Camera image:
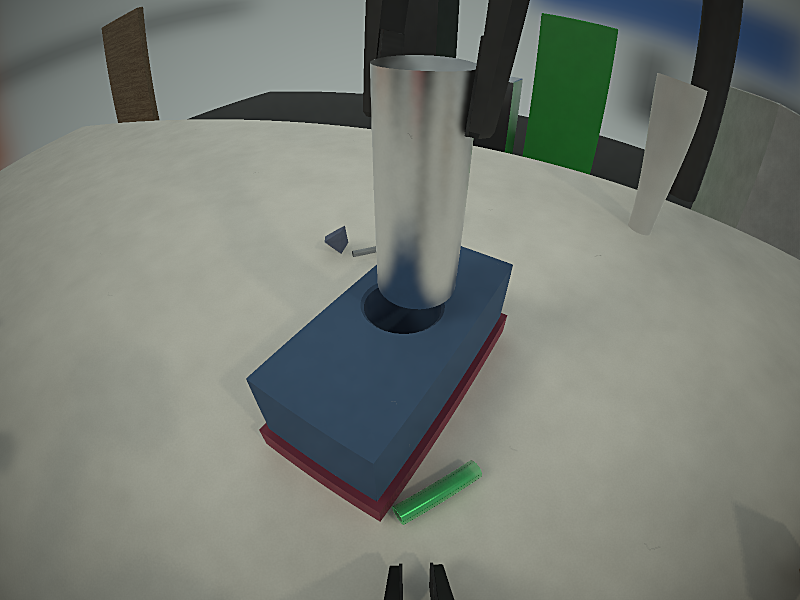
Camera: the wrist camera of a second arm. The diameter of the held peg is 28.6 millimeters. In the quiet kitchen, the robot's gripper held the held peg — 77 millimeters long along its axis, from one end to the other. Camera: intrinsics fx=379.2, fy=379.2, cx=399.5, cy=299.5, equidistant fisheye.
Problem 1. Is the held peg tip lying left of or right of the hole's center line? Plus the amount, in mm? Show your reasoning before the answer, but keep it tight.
Tip at [416, 281], hole at [402, 303]
Gap along the axis ≈ 10.3 mm
Pushed straight in, it lands at [415, 302]
Its miss has a component of 12.6 px right
Scale that way ≈ 2.61 px/mm
Offset = 12.6 / 2.61 = 4.8 mm
Answer: 4.8 mm right

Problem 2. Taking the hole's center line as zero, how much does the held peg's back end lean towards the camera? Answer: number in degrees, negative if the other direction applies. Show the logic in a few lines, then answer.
If it were straight, the held peg would be seen about 52° from end-on
It's seen about 48° from end-on
Its back end leans 52 - 48 = 4° closer to the camera, so its tip points farther from the camera
Answer: 4

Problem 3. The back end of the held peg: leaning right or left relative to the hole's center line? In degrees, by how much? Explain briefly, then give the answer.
Tip at [416, 281]
50 mm back along its center line: [422, 152]
If it were straight, that would be at [424, 148]
The difference has a component of 2.0 px left
At about 3.42 px/mm, that's 2.0 / 3.42 = 0.6 mm
Its back end leans asin(0.6 / 50) = 1° that way, so its tip points right
Answer: 1 deg left

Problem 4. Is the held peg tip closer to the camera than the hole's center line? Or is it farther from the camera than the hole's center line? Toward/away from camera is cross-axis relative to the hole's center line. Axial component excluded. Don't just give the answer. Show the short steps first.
Tip at [416, 281], hole at [402, 303]
Gap along the axis ≈ 10.3 mm
Pushed straight in, it lands at [415, 302]
Its miss has a component of 1.9 px farther from the camera
Scale that way ≈ 1.71 px/mm
Offset = 1.9 / 1.71 = 1.1 mm
Answer: Farther
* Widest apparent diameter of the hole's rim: 78 px
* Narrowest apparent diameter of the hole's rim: 51 px
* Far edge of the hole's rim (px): [404, 280]
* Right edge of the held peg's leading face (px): [455, 282]
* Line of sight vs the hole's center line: 49 deg
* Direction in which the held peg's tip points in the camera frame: [-0.01, 0.71, 0.70]
